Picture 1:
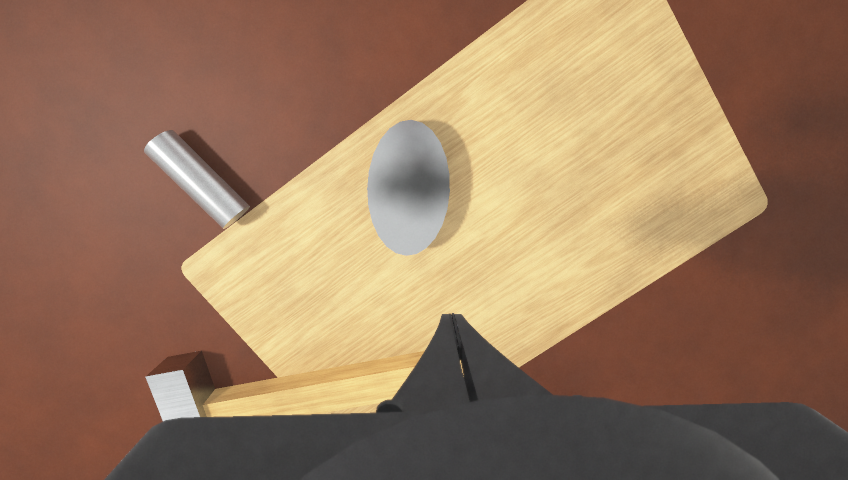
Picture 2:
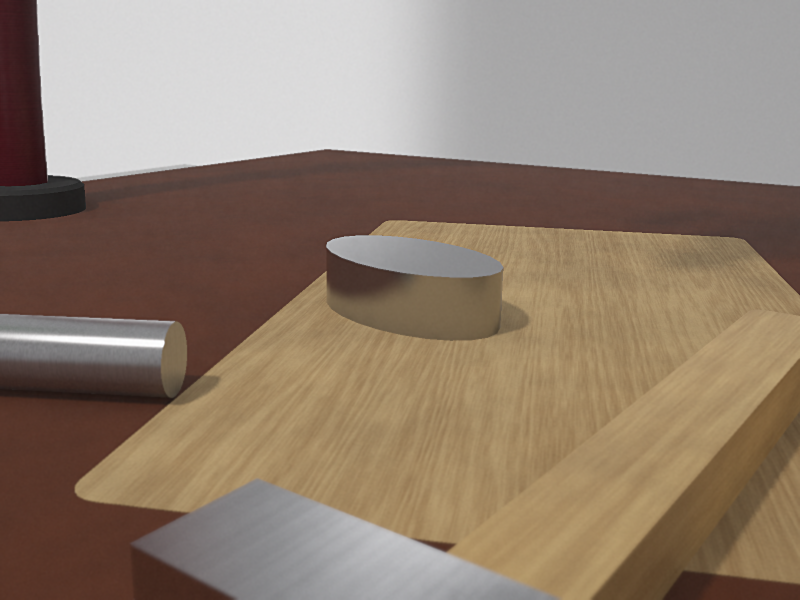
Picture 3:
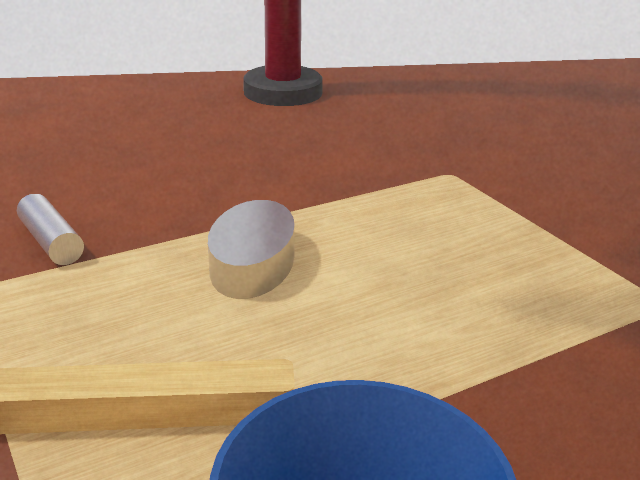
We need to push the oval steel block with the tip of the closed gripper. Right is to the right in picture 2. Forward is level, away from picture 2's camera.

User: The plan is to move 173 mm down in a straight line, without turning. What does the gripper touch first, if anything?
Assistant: The oval steel block
